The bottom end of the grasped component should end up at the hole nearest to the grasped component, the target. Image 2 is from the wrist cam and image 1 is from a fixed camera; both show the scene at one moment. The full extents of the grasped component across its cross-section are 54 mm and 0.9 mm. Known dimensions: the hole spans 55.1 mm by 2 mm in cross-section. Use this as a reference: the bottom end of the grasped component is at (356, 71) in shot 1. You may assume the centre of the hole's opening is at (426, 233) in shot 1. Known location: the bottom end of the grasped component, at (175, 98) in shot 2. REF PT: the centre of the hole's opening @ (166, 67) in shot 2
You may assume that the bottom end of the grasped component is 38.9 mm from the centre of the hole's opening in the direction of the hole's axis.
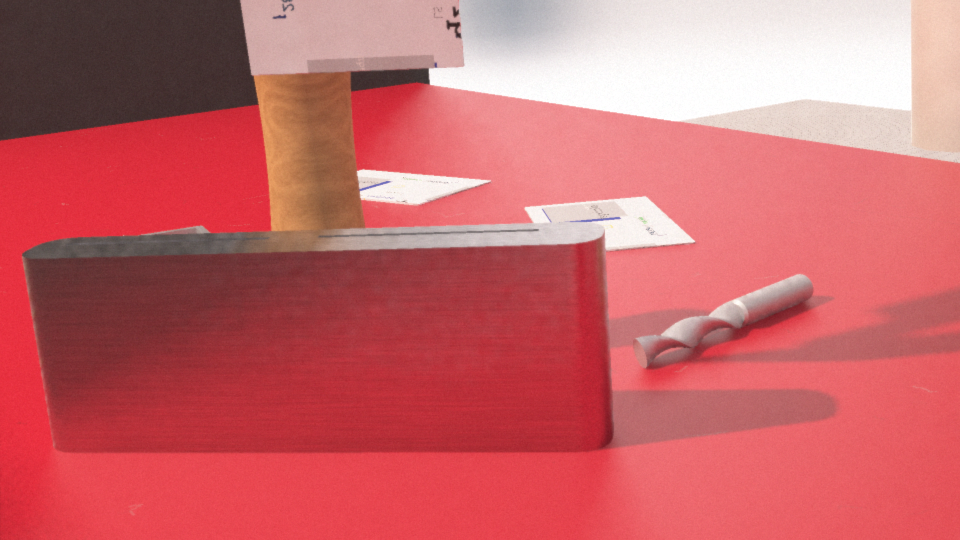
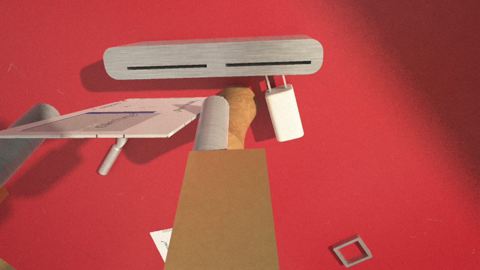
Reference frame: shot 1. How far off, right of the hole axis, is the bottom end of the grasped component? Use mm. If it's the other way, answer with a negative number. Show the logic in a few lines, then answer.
Tip at (356, 71), hole at (426, 233)
Gap along the axis ≈ 38.9 mm
Pushed straight in, it lands at (371, 224)
Its miss has a component of 54.7 px left
Scale that way ≈ 4.02 px/mm
Offset = 54.7 / 4.02 = 13.6 mm
Answer: -13.6
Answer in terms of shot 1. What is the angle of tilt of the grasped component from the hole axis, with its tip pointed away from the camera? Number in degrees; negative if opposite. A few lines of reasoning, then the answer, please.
If it were straight, the grasped component would be seen about 84° from end-on
It's seen about 76° from end-on
Its tail end leans 84 - 76 = 8° closer to the camera, so its tip points farther from the camera
Answer: +8
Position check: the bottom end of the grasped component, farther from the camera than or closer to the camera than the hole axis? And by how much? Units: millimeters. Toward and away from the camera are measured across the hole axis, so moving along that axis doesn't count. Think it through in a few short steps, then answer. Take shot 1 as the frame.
Shot 1: tip at (356, 71), hole at (426, 233)
Shot 2: tip at (175, 98), hole at (166, 67)
Let g be the gap along the axis, d the offset away from shot 1's camera, and s the offset to the right in shot 1
s ≈ -13.6 mm
In shot 1 it looks 41.4 mm out along the axis: 0.97 g + 0.23 d = 41.4
In shot 2 it looks 17.1 mm across the axis (down is positive): 0.99 d - 0.13 s = 17.1
Solving: g = 39.0 mm, d = 15.5 mm
Answer: farther, 15.5 mm
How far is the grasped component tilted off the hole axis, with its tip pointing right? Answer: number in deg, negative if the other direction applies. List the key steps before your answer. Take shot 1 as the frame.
Tip at (356, 71)
10 mm back along its center line: (351, 31)
If it were straight, that would be at (352, 30)
The difference has a component of 0.9 px left
At about 4.1 px/mm, that's 0.9 / 4.1 = 0.2 mm
Its tail end leans asin(0.2 / 10) = 1° that way, so its tip points right
Answer: +1
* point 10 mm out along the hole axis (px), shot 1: (423, 193)
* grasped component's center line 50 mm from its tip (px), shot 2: (133, 113)
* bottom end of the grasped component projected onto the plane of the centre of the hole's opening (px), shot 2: (192, 83)
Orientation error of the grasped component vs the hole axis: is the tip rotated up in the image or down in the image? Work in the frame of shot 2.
down
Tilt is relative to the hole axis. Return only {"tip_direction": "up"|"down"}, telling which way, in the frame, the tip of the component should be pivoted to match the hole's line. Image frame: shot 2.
{"tip_direction": "up"}
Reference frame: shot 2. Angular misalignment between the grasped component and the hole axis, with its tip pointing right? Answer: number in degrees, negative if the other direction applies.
+1
